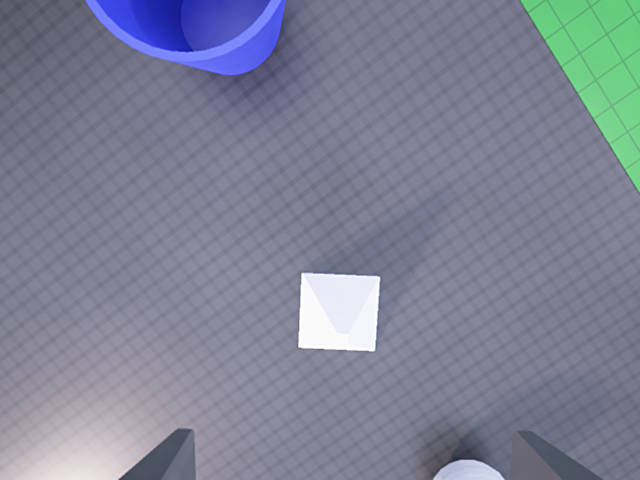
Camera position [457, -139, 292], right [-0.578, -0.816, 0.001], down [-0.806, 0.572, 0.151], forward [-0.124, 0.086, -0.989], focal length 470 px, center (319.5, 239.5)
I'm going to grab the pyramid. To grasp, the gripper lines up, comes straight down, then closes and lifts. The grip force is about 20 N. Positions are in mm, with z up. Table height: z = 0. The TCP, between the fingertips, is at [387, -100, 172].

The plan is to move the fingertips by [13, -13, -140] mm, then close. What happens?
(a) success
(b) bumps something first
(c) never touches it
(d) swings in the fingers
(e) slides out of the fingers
c

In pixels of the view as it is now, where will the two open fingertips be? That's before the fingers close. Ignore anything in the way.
[264, 277] and [420, 278]
